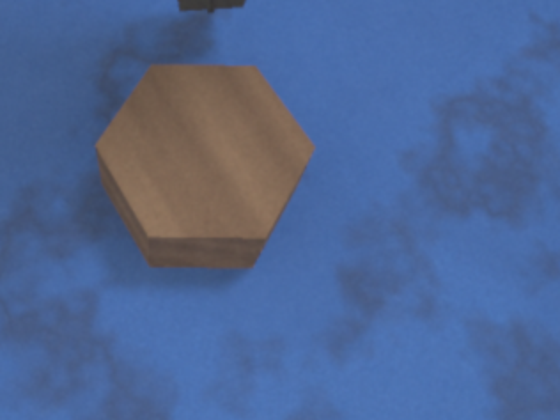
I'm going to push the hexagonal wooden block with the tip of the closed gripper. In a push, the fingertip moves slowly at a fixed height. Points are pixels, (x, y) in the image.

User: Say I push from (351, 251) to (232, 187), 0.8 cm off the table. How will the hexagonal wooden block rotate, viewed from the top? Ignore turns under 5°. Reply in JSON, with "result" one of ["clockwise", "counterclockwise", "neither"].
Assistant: {"result": "neither"}

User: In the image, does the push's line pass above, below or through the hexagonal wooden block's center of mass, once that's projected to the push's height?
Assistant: Through it

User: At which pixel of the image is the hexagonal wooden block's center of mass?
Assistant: (202, 166)
